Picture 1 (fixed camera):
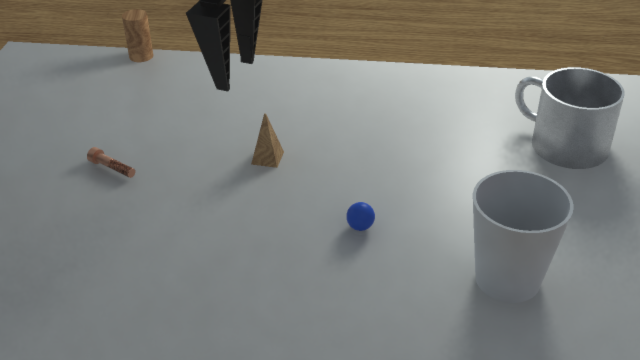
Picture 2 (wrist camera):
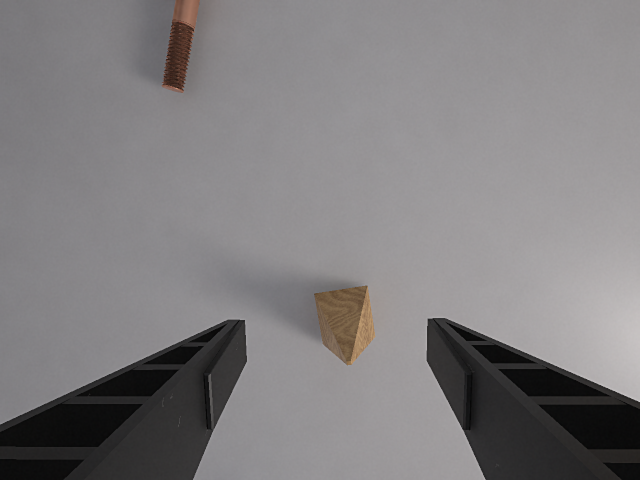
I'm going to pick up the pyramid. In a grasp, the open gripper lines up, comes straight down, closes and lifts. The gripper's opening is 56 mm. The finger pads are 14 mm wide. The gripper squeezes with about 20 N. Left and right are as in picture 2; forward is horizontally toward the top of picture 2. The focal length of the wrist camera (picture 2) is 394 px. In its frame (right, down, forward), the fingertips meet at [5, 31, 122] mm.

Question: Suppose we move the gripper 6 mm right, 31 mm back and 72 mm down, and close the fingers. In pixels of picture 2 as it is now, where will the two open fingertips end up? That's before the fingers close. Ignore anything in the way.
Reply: [291, 342] and [403, 342]

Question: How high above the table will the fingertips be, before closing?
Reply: 40 mm

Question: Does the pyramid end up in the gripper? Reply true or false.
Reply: true

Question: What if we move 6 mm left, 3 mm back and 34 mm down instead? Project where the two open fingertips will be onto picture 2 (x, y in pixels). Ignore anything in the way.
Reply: [251, 314] and [391, 313]

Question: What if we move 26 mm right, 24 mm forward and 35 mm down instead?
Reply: [331, 246] and [476, 244]

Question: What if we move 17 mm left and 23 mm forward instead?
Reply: [188, 267] and [372, 265]

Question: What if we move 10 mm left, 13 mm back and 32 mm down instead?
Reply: [240, 338] and [381, 338]
